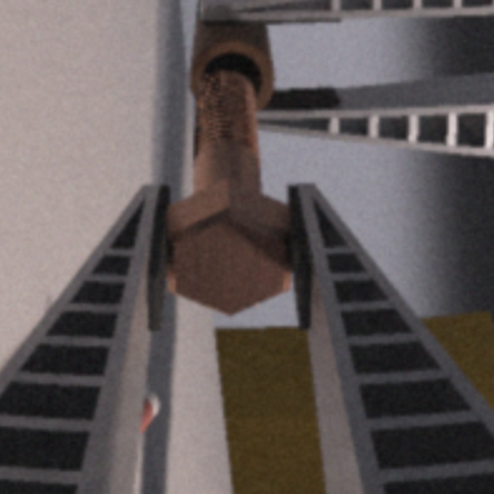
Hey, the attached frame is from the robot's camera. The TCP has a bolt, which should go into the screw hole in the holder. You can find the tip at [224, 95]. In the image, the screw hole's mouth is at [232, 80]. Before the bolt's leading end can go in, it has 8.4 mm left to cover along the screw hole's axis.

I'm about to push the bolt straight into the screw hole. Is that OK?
No. Swing the bolt's rear end 9 degrees closer to the camera, pivoting on its tip. Move the bolt 2 mm right. Then guide it straight in.
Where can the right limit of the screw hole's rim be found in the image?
[262, 80]
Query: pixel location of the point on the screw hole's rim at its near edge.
[231, 51]
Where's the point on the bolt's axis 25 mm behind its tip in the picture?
[226, 160]
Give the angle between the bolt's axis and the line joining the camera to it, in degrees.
28
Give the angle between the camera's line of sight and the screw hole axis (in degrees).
18
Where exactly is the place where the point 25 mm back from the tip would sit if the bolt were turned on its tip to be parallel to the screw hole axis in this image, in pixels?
[224, 142]
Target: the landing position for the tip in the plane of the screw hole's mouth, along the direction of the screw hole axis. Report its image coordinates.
[224, 82]
